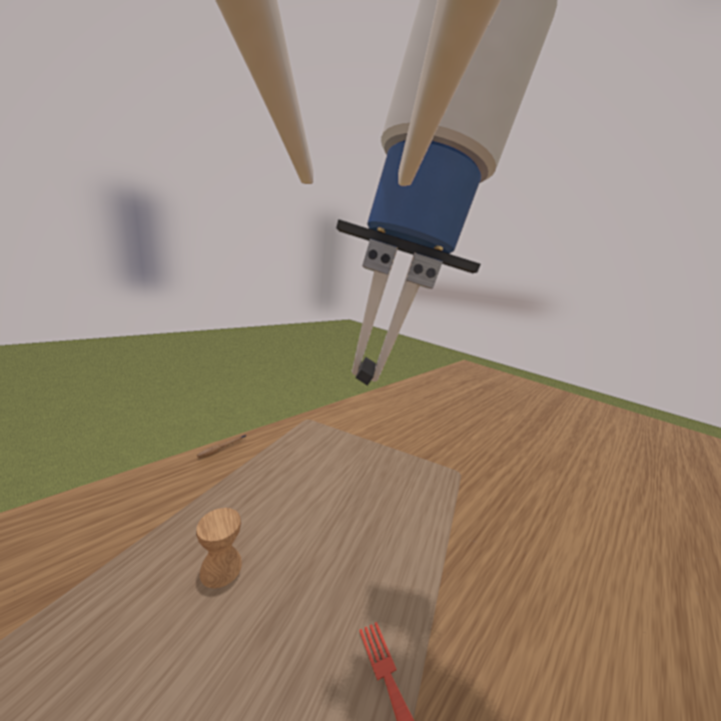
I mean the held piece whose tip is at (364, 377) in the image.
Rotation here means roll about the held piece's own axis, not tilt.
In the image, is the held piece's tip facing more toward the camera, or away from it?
Toward
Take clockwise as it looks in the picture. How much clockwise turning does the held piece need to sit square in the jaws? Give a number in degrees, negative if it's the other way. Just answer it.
-15
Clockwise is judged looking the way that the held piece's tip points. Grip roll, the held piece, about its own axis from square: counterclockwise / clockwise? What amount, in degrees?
Counterclockwise, 15 deg
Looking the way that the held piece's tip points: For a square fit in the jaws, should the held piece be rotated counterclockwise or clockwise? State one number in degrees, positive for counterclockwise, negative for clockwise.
-15
